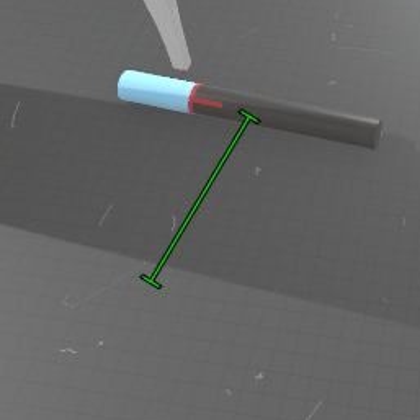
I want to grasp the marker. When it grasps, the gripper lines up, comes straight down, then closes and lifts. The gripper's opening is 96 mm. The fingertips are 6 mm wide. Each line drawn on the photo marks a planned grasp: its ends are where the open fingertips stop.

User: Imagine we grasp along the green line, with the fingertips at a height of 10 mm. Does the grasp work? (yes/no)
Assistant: no
